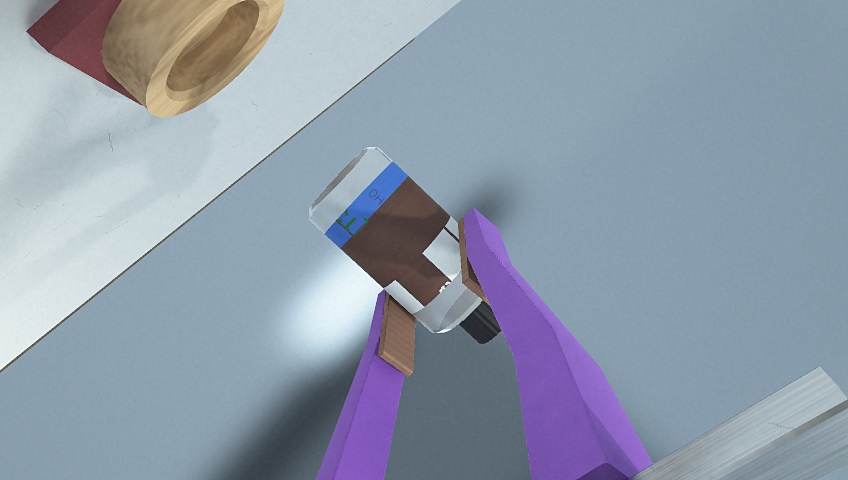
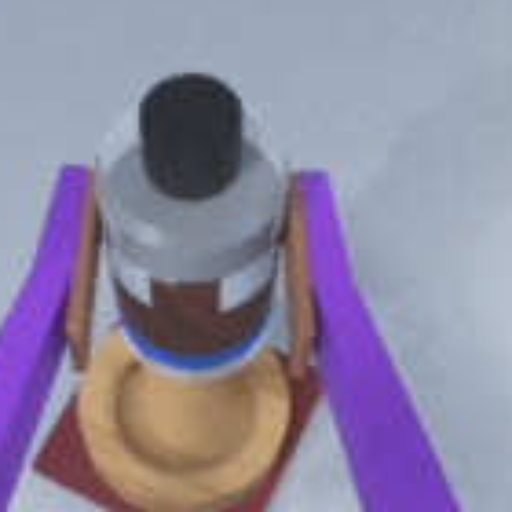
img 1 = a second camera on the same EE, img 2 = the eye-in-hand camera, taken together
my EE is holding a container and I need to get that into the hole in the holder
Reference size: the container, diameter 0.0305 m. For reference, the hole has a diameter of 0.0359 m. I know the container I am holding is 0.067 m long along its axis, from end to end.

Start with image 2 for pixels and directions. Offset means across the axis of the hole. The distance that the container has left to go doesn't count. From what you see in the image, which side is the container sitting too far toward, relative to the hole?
The right
